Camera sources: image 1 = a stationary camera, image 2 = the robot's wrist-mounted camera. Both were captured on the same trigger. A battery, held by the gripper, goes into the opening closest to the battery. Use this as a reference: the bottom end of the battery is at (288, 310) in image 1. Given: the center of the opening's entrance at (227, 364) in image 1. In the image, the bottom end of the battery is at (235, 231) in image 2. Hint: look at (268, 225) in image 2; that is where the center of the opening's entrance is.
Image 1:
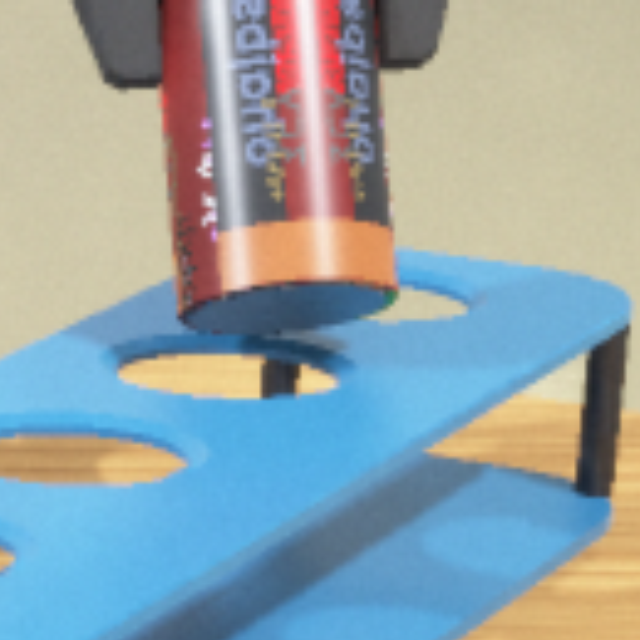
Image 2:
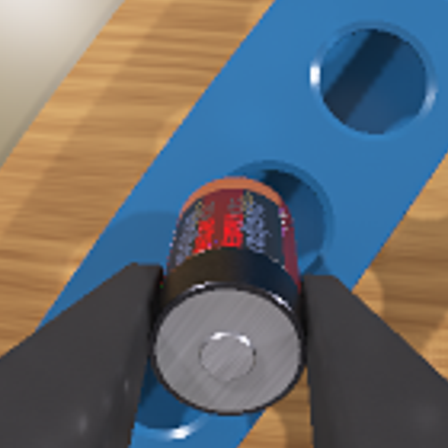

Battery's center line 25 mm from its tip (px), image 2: (232, 283)
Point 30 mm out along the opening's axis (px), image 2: (264, 211)
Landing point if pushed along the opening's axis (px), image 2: (237, 233)
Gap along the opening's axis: 0.0059 m
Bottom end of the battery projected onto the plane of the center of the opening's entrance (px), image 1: (284, 359)
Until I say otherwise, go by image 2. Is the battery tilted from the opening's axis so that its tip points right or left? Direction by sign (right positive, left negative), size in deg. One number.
-2
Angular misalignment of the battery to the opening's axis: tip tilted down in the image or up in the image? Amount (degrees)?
Up, 28°
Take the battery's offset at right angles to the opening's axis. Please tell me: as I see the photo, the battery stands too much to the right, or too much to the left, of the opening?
Too much to the left
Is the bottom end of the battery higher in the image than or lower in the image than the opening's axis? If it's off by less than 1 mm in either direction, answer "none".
Lower
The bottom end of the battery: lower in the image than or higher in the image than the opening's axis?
Lower
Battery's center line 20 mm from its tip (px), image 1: (274, 143)
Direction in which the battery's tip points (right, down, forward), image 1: [0.08, 1.00, -0.04]
